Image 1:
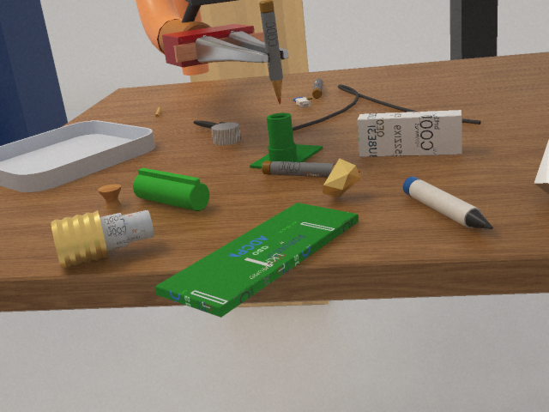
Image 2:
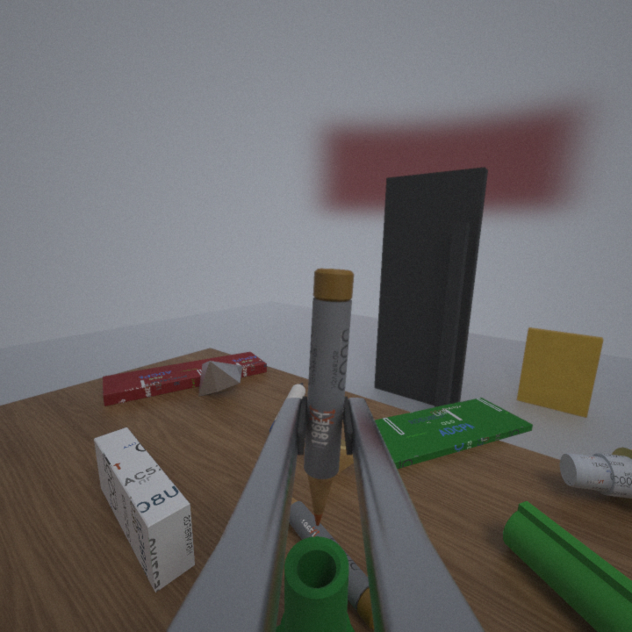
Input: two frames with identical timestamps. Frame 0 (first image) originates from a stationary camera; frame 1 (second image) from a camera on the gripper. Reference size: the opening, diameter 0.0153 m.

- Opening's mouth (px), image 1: (278, 116)
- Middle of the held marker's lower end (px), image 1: (279, 104)
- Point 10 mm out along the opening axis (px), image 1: (277, 106)
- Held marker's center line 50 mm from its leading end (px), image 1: (273, 54)
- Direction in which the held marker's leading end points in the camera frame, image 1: [0.13, 0.91, 0.40]
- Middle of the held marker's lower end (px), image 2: (317, 524)
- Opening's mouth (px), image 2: (316, 564)
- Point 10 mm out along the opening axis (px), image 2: (317, 543)
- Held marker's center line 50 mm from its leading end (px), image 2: (325, 407)
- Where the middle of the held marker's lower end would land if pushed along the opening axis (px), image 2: (317, 551)
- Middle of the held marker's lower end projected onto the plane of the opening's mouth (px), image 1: (281, 117)
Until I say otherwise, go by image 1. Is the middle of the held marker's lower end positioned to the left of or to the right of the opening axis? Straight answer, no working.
Right
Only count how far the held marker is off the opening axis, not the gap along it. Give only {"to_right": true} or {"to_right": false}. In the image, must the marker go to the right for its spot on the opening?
{"to_right": false}
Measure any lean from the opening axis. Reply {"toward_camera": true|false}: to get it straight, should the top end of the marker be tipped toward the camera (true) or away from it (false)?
{"toward_camera": false}
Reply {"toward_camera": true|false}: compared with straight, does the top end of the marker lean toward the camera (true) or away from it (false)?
{"toward_camera": true}
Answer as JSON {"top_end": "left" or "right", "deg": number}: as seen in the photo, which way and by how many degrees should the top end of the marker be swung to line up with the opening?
{"top_end": "right", "deg": 2}
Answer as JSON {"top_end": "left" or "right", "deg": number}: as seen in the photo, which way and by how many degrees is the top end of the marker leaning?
{"top_end": "left", "deg": 2}
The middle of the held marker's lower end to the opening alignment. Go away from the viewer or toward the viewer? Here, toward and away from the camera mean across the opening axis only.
Away
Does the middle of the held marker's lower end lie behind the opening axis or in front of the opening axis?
In front
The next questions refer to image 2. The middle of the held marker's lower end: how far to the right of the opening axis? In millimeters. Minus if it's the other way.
0.0
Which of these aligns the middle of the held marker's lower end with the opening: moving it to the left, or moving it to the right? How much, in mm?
0.0 mm
